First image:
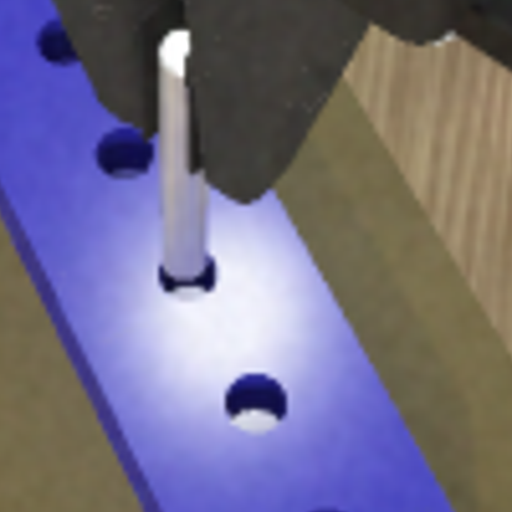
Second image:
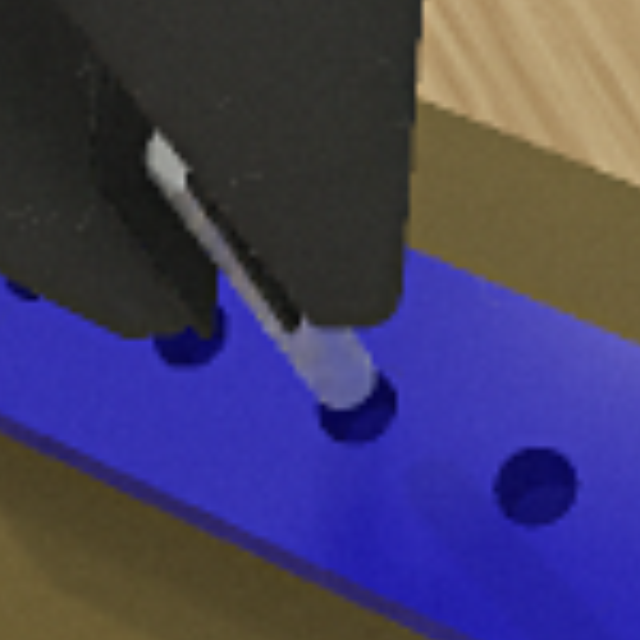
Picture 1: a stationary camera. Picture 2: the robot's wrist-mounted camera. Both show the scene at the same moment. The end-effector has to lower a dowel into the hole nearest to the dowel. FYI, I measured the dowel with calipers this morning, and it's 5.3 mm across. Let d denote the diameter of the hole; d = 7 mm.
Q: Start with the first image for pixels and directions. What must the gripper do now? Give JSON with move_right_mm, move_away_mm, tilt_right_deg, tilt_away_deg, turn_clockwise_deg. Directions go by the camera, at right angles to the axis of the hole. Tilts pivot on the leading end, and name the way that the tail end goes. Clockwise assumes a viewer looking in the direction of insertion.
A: {"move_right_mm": 0.4, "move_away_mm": 0.5, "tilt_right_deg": -1, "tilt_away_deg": -1, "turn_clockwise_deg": 0}
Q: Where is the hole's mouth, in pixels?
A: (188, 274)
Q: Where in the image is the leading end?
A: (184, 260)
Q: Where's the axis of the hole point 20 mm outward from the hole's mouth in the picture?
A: (185, 190)
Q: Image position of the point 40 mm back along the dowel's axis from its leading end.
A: (184, 72)
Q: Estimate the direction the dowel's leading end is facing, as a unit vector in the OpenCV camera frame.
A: [0.01, 0.63, 0.78]
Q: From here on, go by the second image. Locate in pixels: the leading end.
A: (344, 379)
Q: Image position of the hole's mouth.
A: (356, 406)
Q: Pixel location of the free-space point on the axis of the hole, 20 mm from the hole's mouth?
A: (297, 316)
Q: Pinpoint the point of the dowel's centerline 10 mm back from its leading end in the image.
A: (315, 337)
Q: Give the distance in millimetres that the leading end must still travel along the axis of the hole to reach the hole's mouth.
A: 4.6 mm
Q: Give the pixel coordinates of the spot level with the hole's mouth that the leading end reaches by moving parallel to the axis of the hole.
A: (357, 398)
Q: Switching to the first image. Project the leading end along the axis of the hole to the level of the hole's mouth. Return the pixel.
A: (184, 278)
